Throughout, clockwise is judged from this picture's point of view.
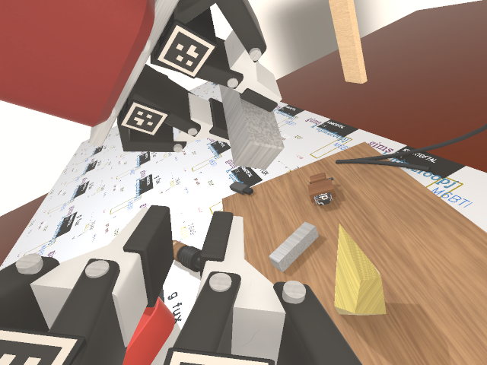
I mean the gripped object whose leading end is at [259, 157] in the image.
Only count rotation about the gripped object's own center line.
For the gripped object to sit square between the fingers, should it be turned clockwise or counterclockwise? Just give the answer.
clockwise
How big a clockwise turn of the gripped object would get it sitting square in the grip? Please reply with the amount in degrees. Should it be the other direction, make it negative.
+13
